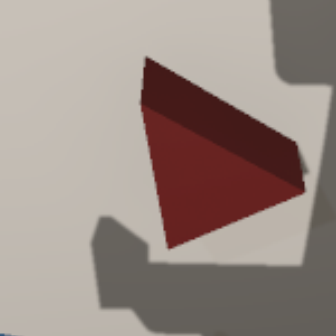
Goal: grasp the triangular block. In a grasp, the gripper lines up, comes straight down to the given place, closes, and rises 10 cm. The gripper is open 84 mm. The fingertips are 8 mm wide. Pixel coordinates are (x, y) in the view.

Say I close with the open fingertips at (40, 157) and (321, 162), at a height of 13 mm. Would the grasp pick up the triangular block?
Yes
